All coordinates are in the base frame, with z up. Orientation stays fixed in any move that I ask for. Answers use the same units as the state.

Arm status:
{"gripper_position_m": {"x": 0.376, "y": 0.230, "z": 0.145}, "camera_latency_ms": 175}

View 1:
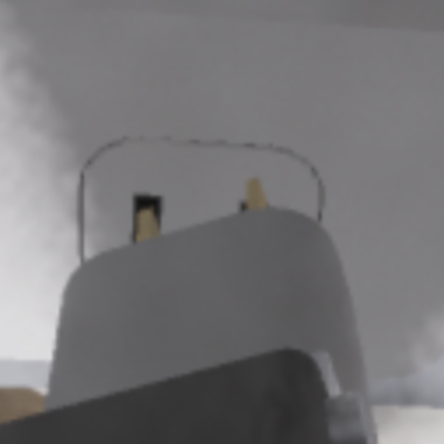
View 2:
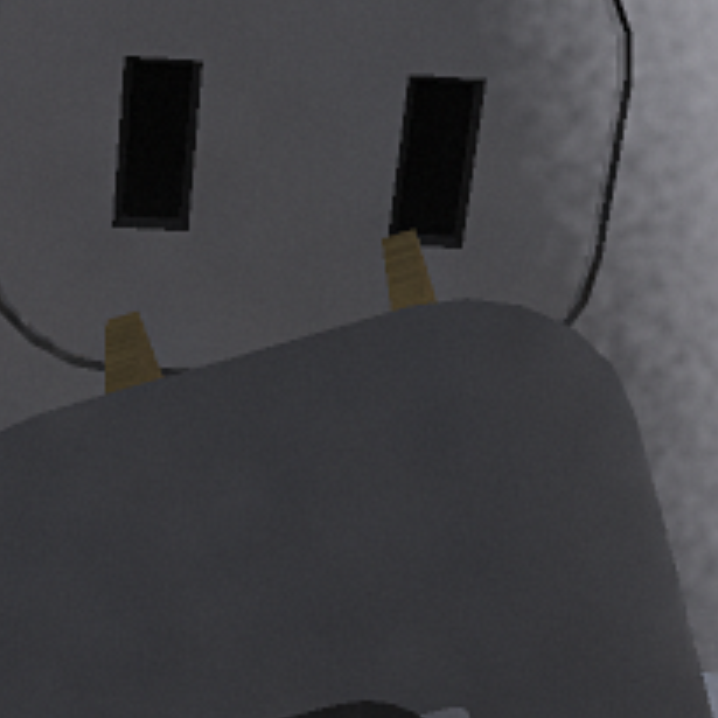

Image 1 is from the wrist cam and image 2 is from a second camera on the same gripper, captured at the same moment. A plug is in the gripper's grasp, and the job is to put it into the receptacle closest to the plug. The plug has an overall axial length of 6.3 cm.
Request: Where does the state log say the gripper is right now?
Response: {"x": 0.376, "y": 0.230, "z": 0.145}
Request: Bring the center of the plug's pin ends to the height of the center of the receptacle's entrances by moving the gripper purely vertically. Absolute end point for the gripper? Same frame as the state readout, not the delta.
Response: {"x": 0.376, "y": 0.230, "z": 0.139}
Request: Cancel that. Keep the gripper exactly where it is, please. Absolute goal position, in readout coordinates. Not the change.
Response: {"x": 0.376, "y": 0.230, "z": 0.145}
